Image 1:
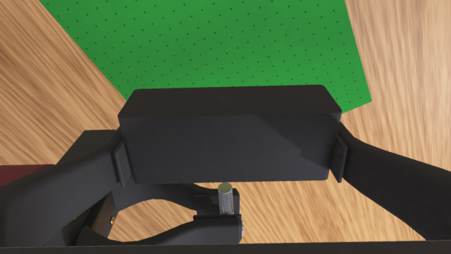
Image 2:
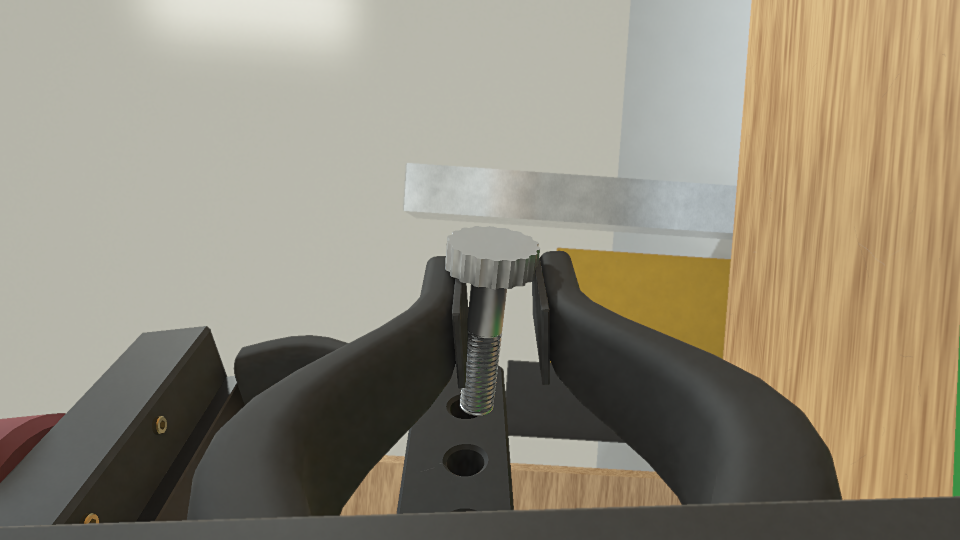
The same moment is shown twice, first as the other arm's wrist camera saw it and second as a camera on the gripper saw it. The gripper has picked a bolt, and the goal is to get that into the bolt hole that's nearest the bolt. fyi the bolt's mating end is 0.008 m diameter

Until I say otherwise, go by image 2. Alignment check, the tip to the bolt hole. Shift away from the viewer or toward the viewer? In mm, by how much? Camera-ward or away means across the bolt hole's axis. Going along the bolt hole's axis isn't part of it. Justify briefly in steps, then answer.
Image 2: tip at (476, 406), bolt hole at (465, 459)
Image 1: tip at (225, 187), bolt hole at (232, 161)
Let g be the gap along the axis, d the offset away from image 2's camera, and s the offset to the right in image 2
s ≈ 3.0 mm
In image 2 it looks 11.8 mm out along the axis: 0.73 g + 0.68 d - 0.01 s = 11.8
In image 1 it looks -4.2 mm across the axis (right is positive): 1.0 d + 0.01 s = -4.2
Solving: g = 20.1 mm, d = -4.2 mm
Answer: away, 4.2 mm

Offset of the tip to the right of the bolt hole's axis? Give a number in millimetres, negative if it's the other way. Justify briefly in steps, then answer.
Tip at (476, 406), bolt hole at (465, 459)
Gap along the axis ≈ 19.9 mm
Pushed straight in, it lands at (477, 471)
Its miss has a component of 11.9 px to the right
Scale that way ≈ 4.02 px/mm
Offset = 11.9 / 4.02 = 3.0 mm
Answer: 3.0

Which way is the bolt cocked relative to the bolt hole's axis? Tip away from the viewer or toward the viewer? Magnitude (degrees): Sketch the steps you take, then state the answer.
Tip at (476, 406)
30 mm back along its center line: (488, 289)
If it were straight, that would be at (474, 291)
The difference has a component of 1.5 px away from the viewer
At about 2.18 px/mm, that's 1.5 / 2.18 = 0.7 mm
Its rear end leans asin(0.7 / 30) = 1° that way, so its tip points toward the viewer
Answer: toward, 1°

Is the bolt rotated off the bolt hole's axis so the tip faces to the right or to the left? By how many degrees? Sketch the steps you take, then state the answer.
Tip at (476, 406)
30 mm back along its center line: (488, 289)
If it were straight, that would be at (474, 291)
The difference has a component of 14.1 px to the right
At about 4.74 px/mm, that's 14.1 / 4.74 = 3.0 mm
Its rear end leans asin(3.0 / 30) = 6° that way, so its tip points to the left
Answer: left, 6°
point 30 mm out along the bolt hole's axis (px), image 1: (233, 205)
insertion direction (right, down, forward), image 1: [-0.03, -0.85, -0.52]
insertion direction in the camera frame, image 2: [0.01, 0.90, 0.43]
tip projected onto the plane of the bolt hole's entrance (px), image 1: (223, 157)
